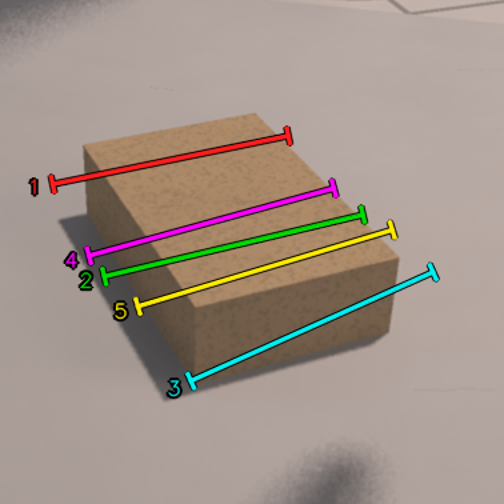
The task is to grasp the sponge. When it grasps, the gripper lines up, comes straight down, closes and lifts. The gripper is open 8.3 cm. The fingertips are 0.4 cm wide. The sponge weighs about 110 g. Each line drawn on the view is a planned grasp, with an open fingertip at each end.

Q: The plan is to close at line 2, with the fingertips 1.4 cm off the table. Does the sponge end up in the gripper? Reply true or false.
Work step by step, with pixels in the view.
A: Open fingertips: (104, 276) and (362, 214)
Way in: clear.
The fingers overlap it by 1.2 cm from their tips.
Width at the pads: 5.8 cm
Once gripped, the pads press on it head-on.
Weight: about 110 g
Center of mass: (228, 233), 0.8 cm horizontally from the middle of where it's gripped
The pads can hold that.
Answer: true
